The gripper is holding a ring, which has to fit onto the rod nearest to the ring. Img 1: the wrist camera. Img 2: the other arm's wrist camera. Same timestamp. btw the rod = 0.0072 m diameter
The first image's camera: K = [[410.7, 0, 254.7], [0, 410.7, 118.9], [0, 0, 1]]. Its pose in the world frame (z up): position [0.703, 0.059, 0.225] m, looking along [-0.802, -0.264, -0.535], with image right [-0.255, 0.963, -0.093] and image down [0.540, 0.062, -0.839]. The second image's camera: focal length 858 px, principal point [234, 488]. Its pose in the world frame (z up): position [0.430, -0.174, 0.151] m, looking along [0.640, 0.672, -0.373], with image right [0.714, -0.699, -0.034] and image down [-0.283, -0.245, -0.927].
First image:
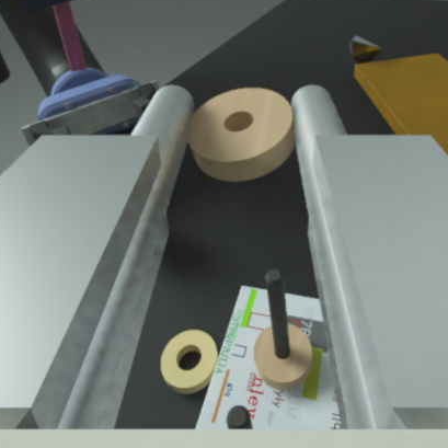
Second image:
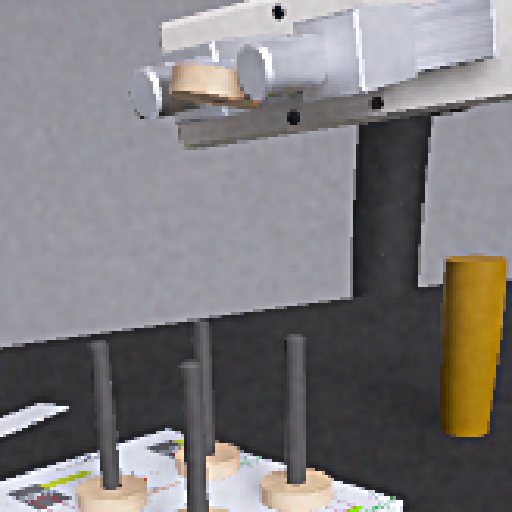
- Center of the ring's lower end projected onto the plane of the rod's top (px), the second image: [223, 353]
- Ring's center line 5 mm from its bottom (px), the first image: [240, 127]
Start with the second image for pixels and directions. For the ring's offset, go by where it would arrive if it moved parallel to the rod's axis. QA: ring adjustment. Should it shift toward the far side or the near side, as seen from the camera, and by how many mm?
Near side, 11.0 mm
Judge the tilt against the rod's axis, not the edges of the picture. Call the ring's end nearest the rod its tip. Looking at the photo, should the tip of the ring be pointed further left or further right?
It should be pointed further right.
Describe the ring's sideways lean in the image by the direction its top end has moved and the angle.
Right, 10°
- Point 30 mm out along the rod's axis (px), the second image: [185, 265]
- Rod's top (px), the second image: [190, 362]
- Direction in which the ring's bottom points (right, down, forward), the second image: [-0.13, 0.94, 0.30]
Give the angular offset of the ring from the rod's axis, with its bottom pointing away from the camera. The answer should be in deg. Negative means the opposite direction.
-4
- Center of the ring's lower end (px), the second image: [214, 100]
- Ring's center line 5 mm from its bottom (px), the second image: [216, 82]
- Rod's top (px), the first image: [274, 275]
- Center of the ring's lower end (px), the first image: [244, 141]
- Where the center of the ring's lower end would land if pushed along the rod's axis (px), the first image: [267, 311]
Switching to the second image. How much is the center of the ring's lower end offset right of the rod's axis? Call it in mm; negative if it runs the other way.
11.0
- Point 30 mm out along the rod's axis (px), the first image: [268, 220]
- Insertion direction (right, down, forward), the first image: [0.09, 0.84, 0.54]
